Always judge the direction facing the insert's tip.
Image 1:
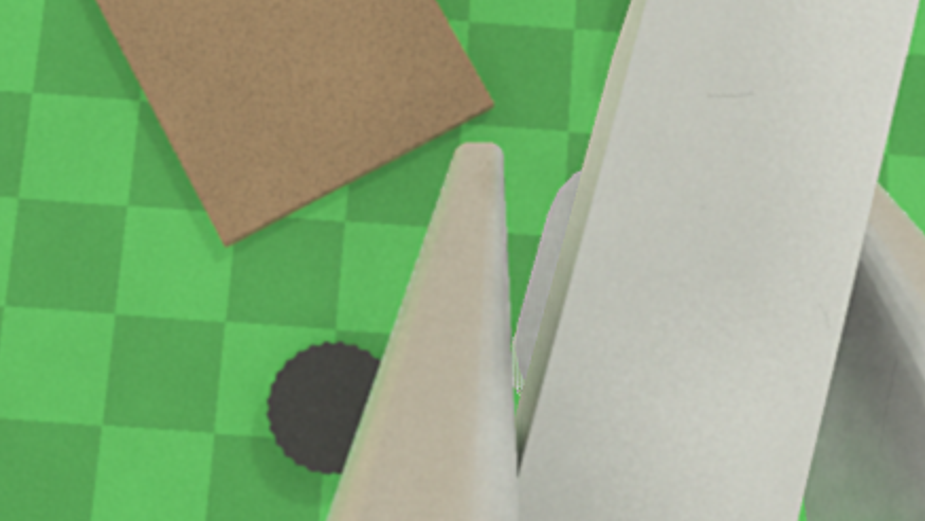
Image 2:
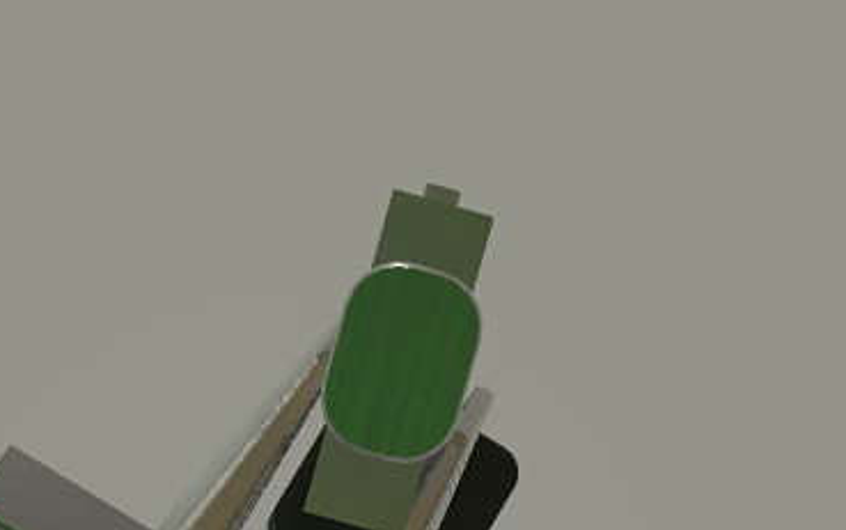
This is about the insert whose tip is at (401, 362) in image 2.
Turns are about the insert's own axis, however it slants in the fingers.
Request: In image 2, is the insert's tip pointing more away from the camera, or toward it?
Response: toward
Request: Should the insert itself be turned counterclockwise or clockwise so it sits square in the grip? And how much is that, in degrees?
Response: 16 deg clockwise
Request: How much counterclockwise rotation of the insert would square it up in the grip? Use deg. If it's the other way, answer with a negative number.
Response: -16
